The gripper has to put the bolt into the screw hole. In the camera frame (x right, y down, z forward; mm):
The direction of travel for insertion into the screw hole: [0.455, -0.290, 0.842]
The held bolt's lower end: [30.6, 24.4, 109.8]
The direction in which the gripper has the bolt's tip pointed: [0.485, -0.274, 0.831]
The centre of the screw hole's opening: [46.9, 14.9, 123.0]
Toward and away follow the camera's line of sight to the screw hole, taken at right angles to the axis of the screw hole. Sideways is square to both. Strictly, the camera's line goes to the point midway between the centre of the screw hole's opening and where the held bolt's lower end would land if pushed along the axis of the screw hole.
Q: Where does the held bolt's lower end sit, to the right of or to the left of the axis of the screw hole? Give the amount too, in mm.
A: 6.2 mm left
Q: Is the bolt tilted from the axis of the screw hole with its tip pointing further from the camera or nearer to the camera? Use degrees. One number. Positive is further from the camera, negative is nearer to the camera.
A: 0.2
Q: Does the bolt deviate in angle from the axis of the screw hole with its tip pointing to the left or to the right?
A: right
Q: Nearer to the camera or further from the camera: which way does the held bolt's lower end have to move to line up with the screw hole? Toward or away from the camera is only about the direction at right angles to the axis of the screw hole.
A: nearer
